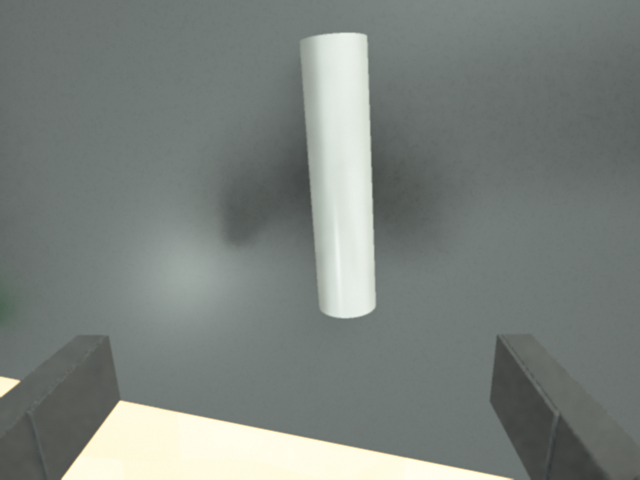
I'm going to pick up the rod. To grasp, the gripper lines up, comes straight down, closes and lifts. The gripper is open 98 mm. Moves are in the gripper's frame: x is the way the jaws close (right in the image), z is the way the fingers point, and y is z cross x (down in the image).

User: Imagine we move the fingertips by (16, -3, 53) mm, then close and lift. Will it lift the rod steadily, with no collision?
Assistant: Yes.

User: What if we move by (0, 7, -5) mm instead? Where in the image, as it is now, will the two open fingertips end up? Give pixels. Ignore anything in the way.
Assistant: (109, 403) and (497, 405)

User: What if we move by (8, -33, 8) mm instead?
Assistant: (139, 239) and (524, 235)
